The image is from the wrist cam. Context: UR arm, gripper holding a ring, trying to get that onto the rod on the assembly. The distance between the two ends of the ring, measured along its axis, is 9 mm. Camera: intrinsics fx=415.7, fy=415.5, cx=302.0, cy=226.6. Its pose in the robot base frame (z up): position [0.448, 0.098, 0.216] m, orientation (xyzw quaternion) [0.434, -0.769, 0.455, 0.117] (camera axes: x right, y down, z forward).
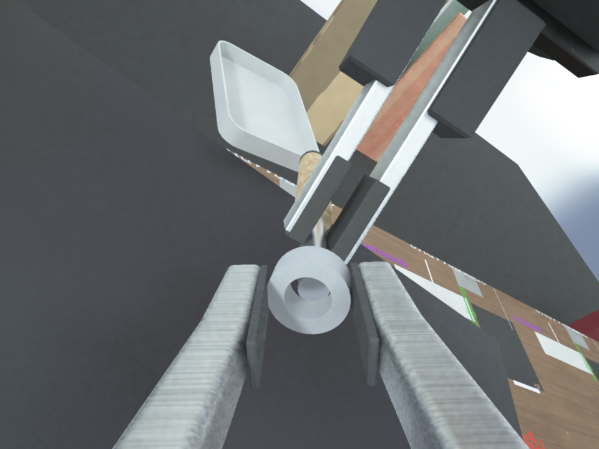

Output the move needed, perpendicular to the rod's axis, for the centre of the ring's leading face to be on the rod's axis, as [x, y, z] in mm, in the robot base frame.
[-4.3, -0.9, -4.4]
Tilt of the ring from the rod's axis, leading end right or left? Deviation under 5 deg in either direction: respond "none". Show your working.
Leading end at [312, 281]
10 mm back along its center line: [307, 301]
If it were straight, that would be at [312, 301]
The difference has a component of 5.1 px left
At about 4.07 px/mm, that's 5.1 / 4.07 = 1.3 mm
Its back end leans asin(1.3 / 10) = 7° that way, so its leading end points right
So: right
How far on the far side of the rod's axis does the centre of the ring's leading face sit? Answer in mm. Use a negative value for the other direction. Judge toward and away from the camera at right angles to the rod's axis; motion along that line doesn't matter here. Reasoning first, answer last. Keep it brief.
Leading end at [312, 281], rod at [313, 289]
Gap along the axis ≈ 6.6 mm
Pushed straight on, it lands at [312, 270]
Its miss has a component of 19.0 px to the near side
Scale that way ≈ 3.09 px/mm
Offset = 19.0 / 3.09 = 6.1 mm
So: -6.1
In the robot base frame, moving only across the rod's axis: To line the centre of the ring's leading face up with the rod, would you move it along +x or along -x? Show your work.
Move right ≈ 0.5 mm, along [-0.60, -0.54, 0.59]
Move to the far side ≈ 6.2 mm, along [-0.65, -0.11, -0.75]
x: 0.5 × -0.6 + 6.2 × -0.65 = -4.3 mm
So: -x
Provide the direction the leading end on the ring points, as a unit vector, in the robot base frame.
[0.40, -0.89, -0.21]
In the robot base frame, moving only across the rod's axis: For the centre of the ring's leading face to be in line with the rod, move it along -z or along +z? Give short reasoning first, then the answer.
Move right ≈ 0.5 mm, along [-0.60, -0.54, 0.59]
Move to the far side ≈ 6.2 mm, along [-0.65, -0.11, -0.75]
z: 0.5 × 0.59 + 6.2 × -0.75 = -4.4 mm
So: -z
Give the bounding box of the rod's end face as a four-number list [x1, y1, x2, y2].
[298, 275, 329, 302]
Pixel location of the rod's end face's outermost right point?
[329, 289]
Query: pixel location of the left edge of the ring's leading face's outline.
[273, 279]
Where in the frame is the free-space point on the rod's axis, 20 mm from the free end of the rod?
[314, 330]
